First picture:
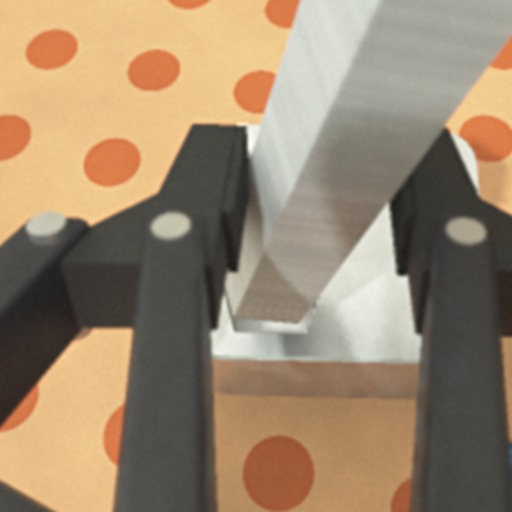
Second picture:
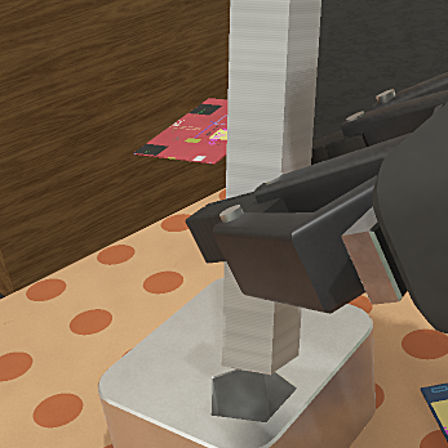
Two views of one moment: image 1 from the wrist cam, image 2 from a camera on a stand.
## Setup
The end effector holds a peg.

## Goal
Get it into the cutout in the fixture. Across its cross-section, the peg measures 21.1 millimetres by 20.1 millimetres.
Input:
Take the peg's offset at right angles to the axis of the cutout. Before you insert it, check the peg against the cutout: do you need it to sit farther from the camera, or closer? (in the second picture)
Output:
Farther
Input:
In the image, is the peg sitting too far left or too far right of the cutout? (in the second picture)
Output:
Right
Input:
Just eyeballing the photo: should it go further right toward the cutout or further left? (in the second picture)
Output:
It should go further left.
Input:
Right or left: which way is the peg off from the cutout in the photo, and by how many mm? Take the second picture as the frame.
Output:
Right, 3 mm
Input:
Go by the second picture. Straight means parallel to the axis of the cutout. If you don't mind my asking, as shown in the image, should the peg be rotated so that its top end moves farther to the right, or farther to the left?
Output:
Its top end should move 9° farther to the left.
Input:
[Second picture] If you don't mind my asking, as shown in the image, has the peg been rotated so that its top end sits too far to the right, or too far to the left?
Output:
Its top end sits 9° too far to the right.
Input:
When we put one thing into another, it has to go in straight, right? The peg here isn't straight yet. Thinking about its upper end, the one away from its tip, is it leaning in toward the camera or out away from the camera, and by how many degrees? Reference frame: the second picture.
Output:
Out away from the camera, 10 degrees.
